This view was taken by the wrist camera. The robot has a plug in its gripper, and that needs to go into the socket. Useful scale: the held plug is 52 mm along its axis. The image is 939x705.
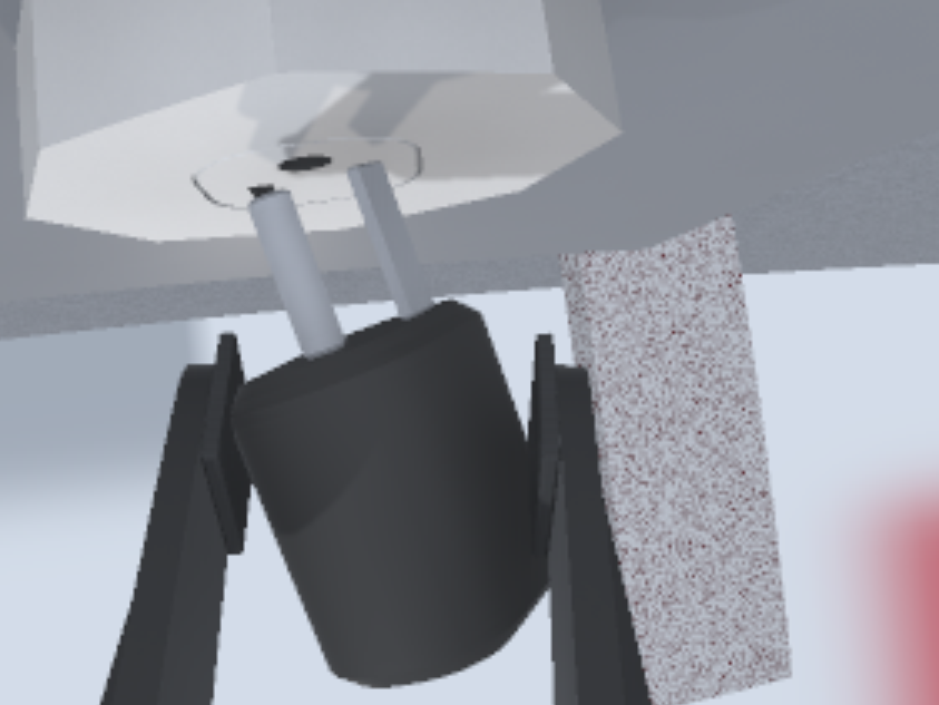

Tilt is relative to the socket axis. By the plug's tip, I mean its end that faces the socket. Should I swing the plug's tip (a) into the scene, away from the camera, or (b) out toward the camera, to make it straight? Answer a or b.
a
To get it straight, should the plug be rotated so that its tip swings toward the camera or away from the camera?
Away from the camera
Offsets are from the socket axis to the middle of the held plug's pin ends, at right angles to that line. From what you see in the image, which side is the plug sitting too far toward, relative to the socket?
The left
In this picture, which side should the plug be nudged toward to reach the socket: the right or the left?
It should be nudged toward the right.
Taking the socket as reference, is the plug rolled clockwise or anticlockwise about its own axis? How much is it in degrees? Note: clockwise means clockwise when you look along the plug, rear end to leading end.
anticlockwise, 26°
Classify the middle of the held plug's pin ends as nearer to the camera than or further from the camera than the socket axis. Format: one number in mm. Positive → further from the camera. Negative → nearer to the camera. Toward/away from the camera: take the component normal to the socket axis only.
-11
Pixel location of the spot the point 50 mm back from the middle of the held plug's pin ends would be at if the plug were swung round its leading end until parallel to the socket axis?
(353, 648)
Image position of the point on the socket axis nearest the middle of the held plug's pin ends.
(314, 209)
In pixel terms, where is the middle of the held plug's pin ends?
(294, 188)
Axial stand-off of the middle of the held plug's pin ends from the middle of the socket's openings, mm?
4 mm
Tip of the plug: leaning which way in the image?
Left
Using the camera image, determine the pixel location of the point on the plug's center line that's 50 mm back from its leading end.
(452, 606)
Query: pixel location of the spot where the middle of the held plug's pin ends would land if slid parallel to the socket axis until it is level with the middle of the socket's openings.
(290, 152)
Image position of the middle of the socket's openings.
(310, 175)
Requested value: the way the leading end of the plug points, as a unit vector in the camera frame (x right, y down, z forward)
[-0.34, -0.93, -0.16]
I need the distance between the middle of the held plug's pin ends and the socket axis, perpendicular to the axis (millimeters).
11 mm
